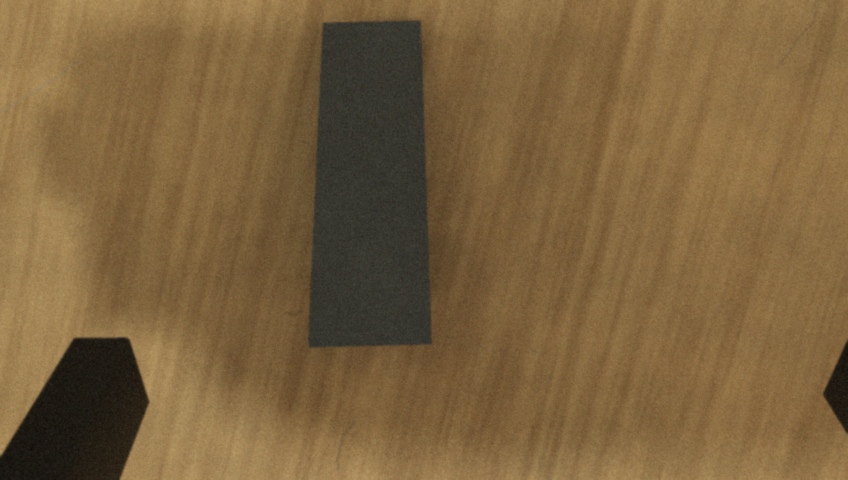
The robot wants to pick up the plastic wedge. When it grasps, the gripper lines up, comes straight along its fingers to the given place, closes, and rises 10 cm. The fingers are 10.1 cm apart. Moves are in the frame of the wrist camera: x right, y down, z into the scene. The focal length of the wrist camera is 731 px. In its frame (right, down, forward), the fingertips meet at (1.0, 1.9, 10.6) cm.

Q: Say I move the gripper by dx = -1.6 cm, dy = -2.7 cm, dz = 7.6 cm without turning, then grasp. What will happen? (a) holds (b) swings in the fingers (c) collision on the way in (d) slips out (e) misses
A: a

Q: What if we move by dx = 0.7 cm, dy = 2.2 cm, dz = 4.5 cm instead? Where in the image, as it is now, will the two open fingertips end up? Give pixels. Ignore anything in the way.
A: (256, 440) and (746, 434)

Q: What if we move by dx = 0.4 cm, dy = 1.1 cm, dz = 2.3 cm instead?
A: (215, 409) and (786, 402)
